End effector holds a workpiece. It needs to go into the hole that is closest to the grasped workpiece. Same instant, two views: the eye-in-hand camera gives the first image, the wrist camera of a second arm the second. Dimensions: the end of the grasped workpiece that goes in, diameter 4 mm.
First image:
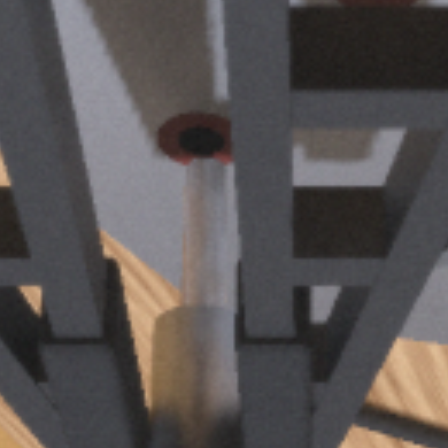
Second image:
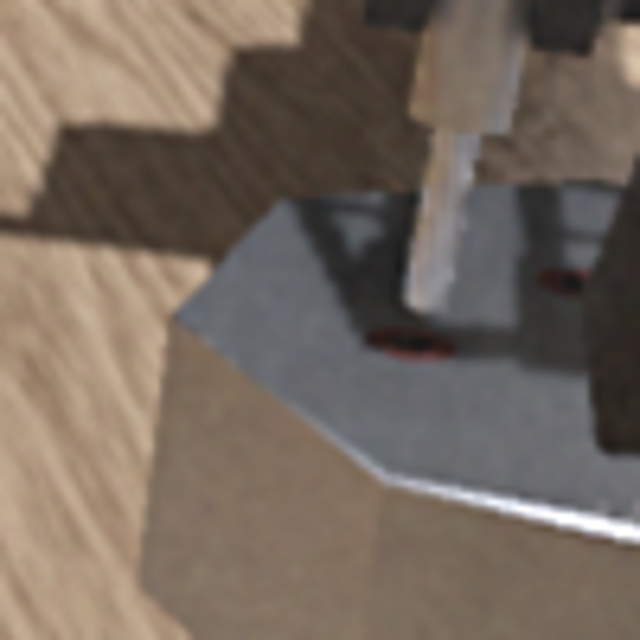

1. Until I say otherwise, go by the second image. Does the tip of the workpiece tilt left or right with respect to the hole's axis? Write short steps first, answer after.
Tip at (424,309)
20 mm back along its center line: (463,97)
If it were straight, that would be at (457,96)
The difference has a component of 6.6 px right
At about 11.51 px/mm, that's 6.6 / 11.51 = 0.6 mm
Its rear end leans asin(0.6 / 20) = 2° that way, so its tip points left
=> Left

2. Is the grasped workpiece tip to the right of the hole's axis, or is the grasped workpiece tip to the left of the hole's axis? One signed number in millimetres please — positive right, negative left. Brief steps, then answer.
Tip at (424,309), hole at (410,344)
Gap along the axis ≈ 3.3 mm
Pushed straight in, it lands at (419,343)
Its miss has a component of 8.3 px right
Scale that way ≈ 11.18 px/mm
Offset = 8.3 / 11.18 = 0.7 mm
=> 0.7

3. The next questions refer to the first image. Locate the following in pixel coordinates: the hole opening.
(201,140)

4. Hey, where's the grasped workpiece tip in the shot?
(207,165)

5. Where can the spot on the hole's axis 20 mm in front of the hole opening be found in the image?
(189,321)

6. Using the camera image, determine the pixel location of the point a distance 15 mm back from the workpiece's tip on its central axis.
(202,301)

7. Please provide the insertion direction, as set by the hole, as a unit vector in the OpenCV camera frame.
[0.03, -0.91, 0.40]

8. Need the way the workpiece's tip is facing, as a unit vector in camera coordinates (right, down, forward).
[0.00, -0.91, 0.41]

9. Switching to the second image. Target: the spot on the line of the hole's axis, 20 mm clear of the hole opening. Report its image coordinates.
(442,133)

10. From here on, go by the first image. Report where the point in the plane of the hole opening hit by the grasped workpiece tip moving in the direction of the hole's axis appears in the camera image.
(209,136)

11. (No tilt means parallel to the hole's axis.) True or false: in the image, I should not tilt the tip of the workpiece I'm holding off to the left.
True

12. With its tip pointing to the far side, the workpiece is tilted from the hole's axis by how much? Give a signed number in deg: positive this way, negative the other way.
0

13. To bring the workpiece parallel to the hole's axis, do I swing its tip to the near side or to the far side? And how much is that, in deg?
0 deg
